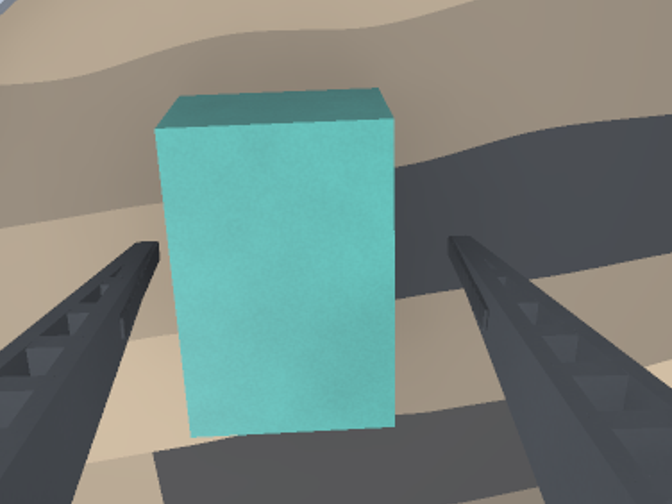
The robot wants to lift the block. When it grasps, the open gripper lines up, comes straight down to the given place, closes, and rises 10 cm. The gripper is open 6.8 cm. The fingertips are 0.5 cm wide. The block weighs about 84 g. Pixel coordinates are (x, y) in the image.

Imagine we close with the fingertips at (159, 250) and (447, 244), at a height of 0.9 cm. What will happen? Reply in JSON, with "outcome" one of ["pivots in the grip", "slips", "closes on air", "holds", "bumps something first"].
{"outcome": "holds"}
